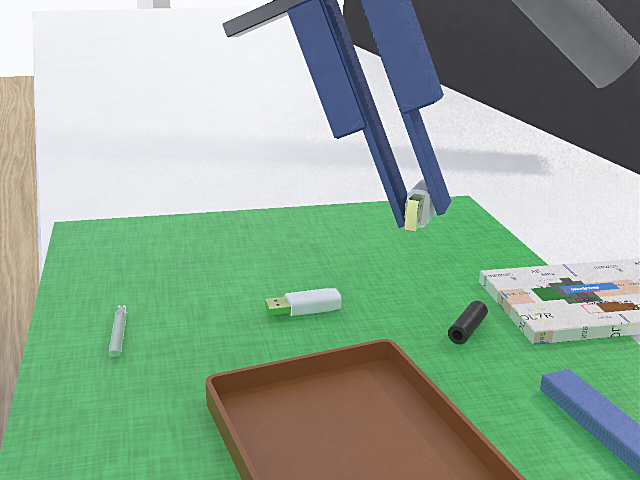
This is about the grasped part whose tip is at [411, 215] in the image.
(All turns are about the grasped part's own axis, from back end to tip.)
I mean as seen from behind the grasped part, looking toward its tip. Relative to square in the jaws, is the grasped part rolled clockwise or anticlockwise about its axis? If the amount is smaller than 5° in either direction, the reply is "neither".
Anticlockwise

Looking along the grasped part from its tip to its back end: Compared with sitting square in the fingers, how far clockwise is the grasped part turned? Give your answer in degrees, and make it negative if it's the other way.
+27
